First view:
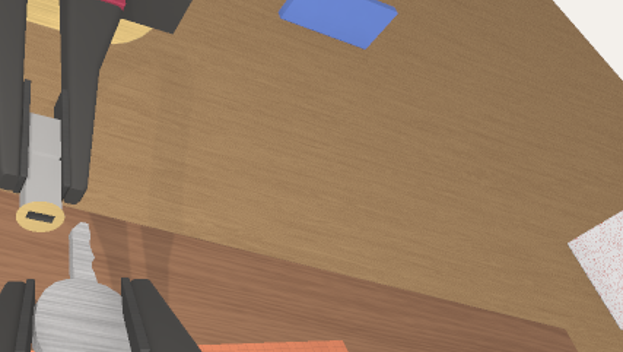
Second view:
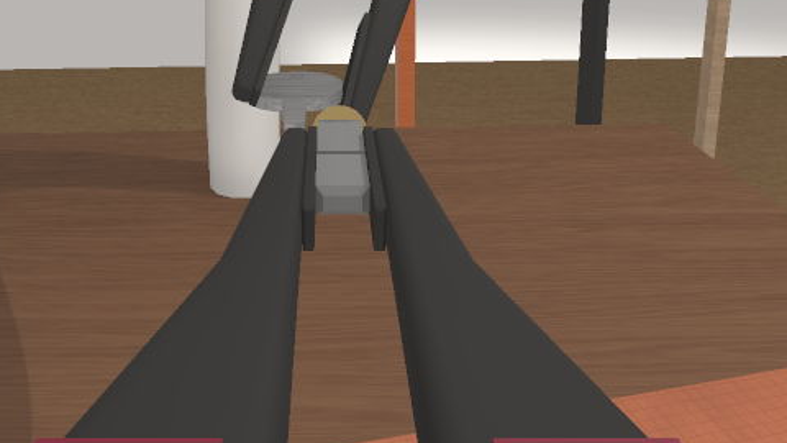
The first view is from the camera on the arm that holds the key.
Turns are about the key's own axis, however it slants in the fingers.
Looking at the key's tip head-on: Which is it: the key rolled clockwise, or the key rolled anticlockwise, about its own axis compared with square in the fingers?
anticlockwise
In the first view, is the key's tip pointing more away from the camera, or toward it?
away
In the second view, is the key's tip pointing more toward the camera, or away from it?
toward
